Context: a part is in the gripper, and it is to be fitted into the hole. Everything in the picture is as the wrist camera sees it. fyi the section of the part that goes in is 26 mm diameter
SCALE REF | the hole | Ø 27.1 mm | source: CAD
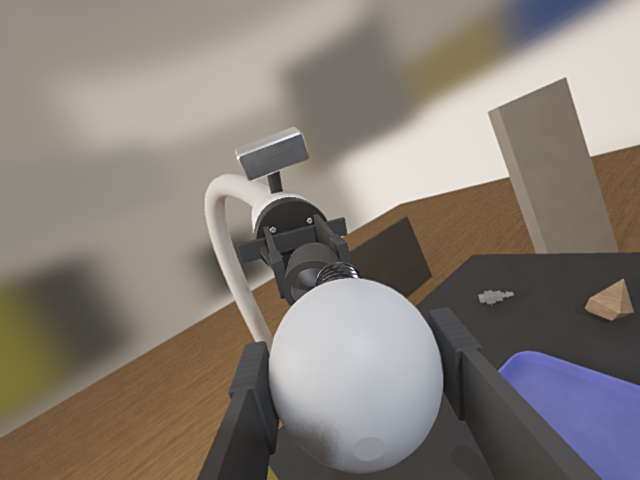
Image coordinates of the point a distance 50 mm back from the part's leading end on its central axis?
(349, 343)

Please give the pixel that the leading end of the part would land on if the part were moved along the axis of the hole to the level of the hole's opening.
(337, 276)

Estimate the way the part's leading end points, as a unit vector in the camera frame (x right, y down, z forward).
[-0.05, -0.29, 0.96]

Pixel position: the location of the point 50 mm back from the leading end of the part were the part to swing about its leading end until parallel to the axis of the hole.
(349, 346)

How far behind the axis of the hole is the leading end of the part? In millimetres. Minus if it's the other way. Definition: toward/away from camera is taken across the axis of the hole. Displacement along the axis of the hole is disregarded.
-7

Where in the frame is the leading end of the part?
(338, 281)

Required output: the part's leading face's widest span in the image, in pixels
42 px

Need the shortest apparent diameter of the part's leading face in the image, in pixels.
38 px

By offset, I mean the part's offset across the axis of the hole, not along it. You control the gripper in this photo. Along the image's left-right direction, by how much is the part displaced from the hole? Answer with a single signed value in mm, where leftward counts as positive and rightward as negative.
-14 mm

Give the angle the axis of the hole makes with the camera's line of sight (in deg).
30.1°

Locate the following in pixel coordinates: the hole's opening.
(314, 289)

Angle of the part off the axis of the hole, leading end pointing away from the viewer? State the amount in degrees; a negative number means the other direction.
1.2

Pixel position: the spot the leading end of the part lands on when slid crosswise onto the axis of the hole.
(314, 295)

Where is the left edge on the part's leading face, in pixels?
(317, 283)

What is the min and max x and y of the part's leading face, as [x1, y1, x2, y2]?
[317, 262, 359, 300]

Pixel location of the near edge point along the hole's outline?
(312, 268)
